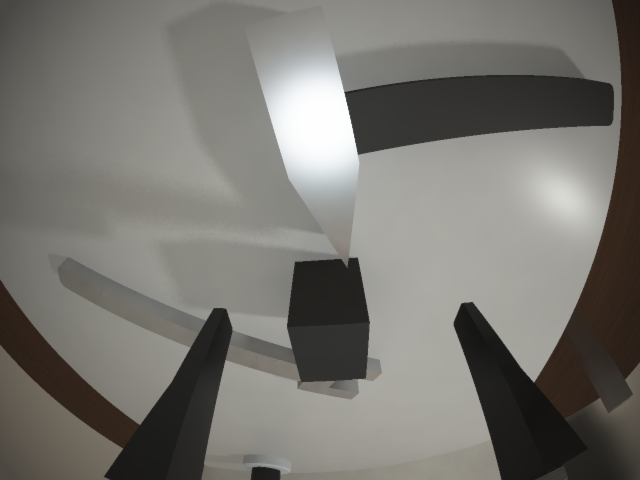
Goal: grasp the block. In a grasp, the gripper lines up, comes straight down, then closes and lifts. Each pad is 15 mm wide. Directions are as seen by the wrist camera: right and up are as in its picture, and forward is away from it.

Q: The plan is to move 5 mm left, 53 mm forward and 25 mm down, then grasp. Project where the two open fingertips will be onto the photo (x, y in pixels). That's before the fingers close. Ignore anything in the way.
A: (250, 333) and (410, 331)

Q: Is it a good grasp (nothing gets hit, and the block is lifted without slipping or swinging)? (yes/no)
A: yes

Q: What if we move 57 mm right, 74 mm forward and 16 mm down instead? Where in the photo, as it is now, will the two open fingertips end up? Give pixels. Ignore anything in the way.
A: (345, 312) and (476, 304)
